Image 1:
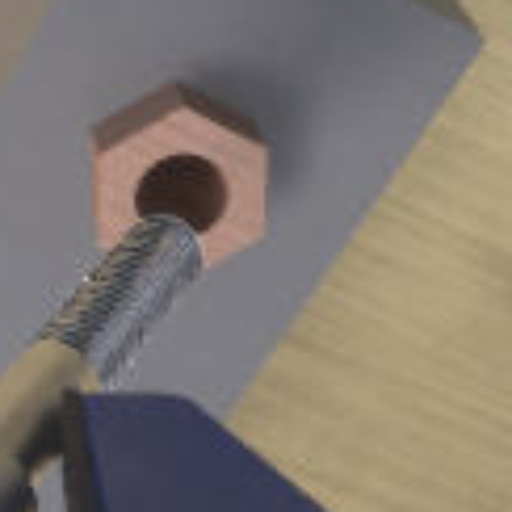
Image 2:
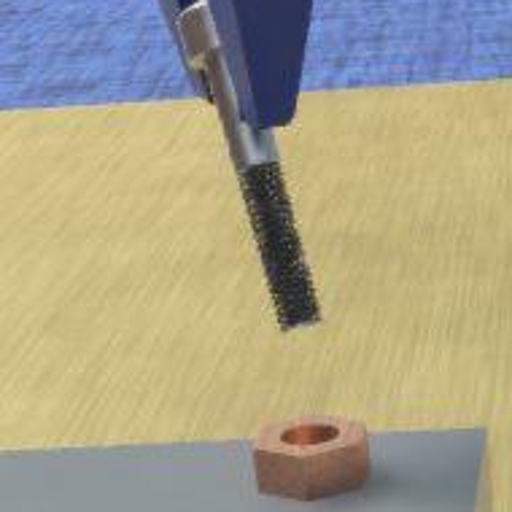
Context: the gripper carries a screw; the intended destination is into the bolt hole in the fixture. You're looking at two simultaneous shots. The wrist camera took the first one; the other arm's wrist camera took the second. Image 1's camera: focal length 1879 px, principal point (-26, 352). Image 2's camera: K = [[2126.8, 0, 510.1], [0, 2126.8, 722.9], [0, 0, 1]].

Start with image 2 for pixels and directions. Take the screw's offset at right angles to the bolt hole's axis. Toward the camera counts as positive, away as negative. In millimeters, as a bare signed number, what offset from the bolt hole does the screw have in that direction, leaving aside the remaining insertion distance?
-3.0

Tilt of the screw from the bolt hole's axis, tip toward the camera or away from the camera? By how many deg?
toward, 25 degrees

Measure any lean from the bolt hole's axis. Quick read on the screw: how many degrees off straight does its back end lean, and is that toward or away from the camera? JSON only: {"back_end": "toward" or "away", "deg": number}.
{"back_end": "away", "deg": 25}

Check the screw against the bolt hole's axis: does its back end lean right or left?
left
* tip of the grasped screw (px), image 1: (166, 249)
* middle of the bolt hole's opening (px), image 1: (181, 197)
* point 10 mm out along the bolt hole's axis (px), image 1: (197, 254)
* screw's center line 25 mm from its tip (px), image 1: (26, 420)
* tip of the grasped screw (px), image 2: (303, 329)
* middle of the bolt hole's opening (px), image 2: (309, 434)
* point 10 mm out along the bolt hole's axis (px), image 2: (300, 355)
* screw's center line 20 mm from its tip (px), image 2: (258, 167)
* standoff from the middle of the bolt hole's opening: 12.2 mm
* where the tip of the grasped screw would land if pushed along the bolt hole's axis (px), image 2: (314, 425)
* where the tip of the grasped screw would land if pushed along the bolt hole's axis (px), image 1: (148, 178)

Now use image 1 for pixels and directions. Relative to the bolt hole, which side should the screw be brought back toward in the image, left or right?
Right

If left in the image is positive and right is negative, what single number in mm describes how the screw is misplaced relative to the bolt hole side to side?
+2.1 mm

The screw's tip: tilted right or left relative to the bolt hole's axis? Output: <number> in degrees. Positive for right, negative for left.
+26

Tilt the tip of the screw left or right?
Left
